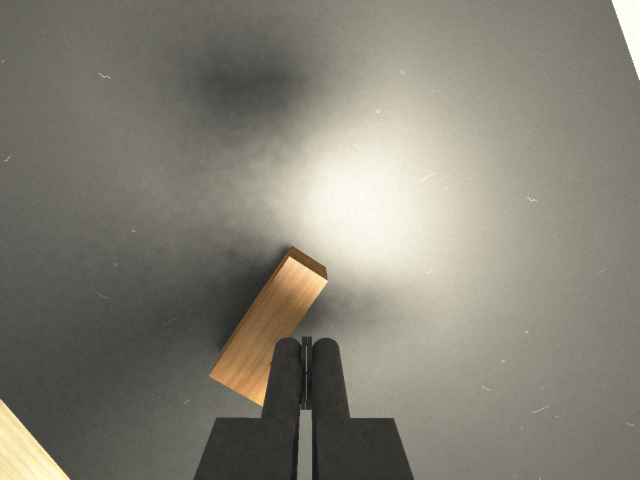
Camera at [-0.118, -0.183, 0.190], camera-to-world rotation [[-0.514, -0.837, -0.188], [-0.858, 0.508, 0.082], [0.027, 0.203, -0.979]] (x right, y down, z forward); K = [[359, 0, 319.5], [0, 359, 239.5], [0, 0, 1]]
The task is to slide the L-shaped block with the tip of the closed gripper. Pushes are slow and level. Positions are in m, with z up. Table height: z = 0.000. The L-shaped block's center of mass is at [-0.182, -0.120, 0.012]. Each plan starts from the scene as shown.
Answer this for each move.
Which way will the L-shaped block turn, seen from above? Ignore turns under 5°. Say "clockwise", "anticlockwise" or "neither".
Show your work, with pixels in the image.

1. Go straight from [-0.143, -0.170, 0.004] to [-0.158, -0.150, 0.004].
Center of mass: [271, 332]
Path: [314, 220] to [296, 263]
The line of the push goes through the center of mass.
That leaves almost no lever to turn it.
Answer: neither

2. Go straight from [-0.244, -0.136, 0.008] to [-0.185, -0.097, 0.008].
Center of mass: [271, 332]
Path: [354, 402] to [240, 353]
Looking along the push, its line passes 0.021 m left of the center of mass.
Pushing on the left turns it clockwise.
Answer: clockwise

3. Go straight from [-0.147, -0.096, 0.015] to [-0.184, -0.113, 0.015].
Center of mass: [271, 332]
Path: [194, 304] to [262, 344]
Looking along the push, its line passes 0.007 m right of the center of mass.
Pushing on the right turns it counterclockwise.
Answer: anticlockwise

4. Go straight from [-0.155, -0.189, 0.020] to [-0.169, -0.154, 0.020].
Center of mass: [271, 332]
Path: [360, 226] to [312, 286]
The line of the push goes through the center of mass.
That leaves almost no lever to turn it.
Answer: neither

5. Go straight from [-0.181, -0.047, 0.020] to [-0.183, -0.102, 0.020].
Center of mass: [271, 332]
Path: [152, 405] to [241, 357]
Looking along the push, its line passes 0.001 m right of the center of mass.
That leaves almost no lever to turn it.
Answer: neither

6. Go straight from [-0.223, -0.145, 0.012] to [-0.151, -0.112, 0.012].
Center of mass: [271, 332]
Path: [351, 368] to [226, 293]
Looking along the push, its line passes 0.006 m right of the center of mass.
Pushing on the right turns it counterclockwise.
Answer: anticlockwise
